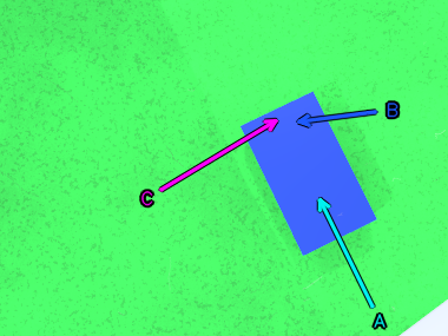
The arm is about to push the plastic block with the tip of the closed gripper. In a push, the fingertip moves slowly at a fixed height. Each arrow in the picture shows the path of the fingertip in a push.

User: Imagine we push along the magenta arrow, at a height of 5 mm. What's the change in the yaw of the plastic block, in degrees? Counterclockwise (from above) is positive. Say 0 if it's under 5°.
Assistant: -35
